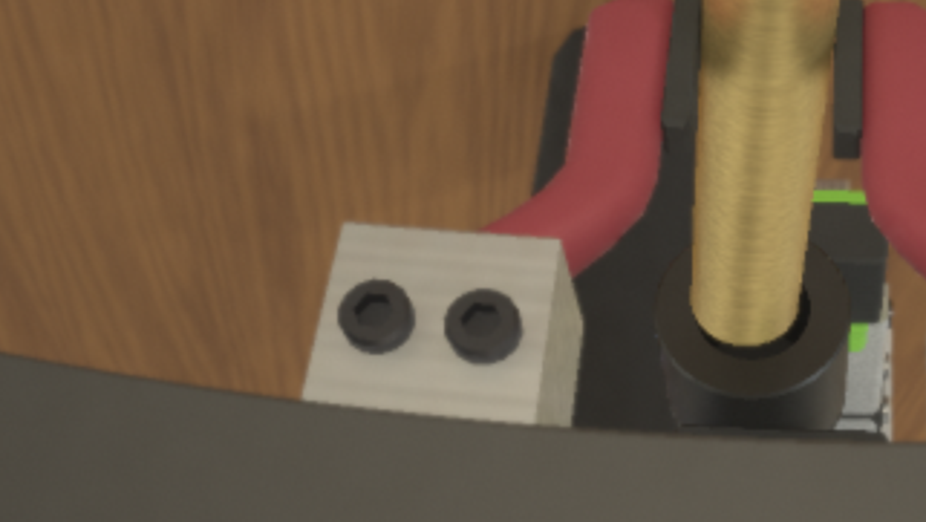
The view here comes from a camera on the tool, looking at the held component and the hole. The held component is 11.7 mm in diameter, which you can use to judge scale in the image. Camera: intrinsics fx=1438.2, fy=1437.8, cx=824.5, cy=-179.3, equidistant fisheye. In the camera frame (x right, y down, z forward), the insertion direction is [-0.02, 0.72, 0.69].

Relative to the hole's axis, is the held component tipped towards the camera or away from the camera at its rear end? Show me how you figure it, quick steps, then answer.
If it were straight, the held component would be seen about 27° from end-on
It's seen about 34° from end-on
Its rear end leans 34 - 27 = 7° away from the camera, so its tip points towards the camera
So: Away

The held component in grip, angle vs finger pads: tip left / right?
Left

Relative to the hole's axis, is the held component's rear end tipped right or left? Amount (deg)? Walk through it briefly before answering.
Tip at (744, 300)
30 mm back along its center line: (760, 124)
If it were straight, that would be at (735, 153)
The difference has a component of 26.6 px right
At about 10.77 px/mm, that's 26.6 / 10.77 = 2.5 mm
Its rear end leans asin(2.5 / 30) = 5° that way, so its tip points left
So: Right, 5°

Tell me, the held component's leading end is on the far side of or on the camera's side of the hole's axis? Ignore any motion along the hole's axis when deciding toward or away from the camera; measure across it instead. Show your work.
Tip at (744, 300), hole at (752, 308)
Gap along the axis ≈ 10.4 mm
Pushed straight in, it lands at (747, 340)
Its miss has a component of 32.5 px towards the camera
Scale that way ≈ 7.61 px/mm
Offset = 32.5 / 7.61 = 4.3 mm
So: Camera's side
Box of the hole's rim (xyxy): [694, 258, 810, 359]
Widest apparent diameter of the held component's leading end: 107 px
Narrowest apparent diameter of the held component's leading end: 87 px
